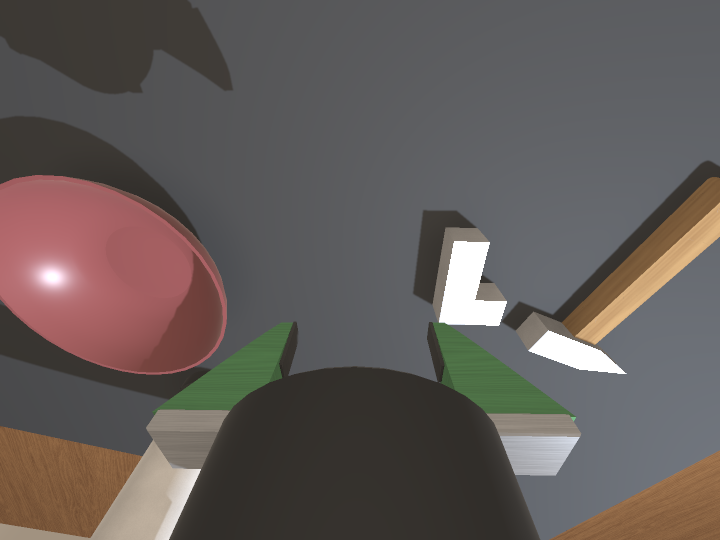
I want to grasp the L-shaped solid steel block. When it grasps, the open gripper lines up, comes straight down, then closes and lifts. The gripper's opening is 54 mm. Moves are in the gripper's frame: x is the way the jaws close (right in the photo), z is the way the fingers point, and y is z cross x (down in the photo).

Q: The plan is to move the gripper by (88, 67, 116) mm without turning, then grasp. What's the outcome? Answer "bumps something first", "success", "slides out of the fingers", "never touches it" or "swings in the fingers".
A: never touches it
